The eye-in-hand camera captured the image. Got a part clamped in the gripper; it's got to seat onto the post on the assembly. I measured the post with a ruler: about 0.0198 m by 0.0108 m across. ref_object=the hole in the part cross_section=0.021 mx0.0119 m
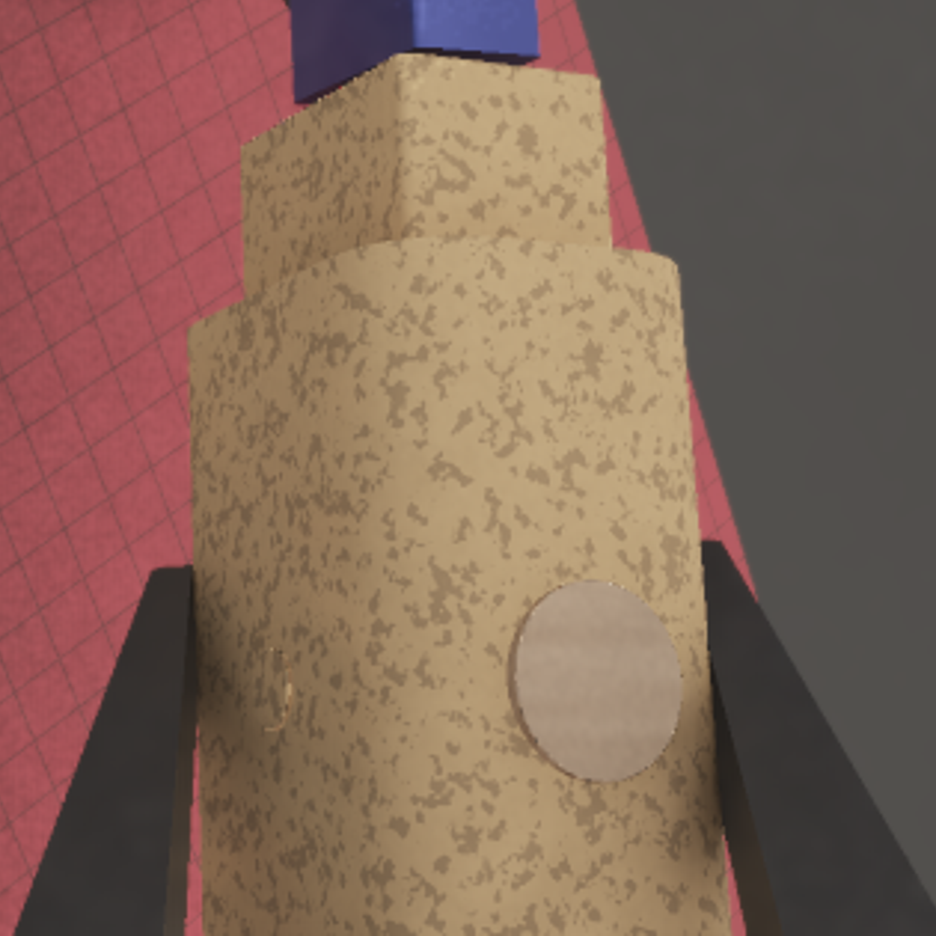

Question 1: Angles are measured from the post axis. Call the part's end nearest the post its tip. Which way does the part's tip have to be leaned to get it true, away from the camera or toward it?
Toward
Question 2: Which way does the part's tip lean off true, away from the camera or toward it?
Away
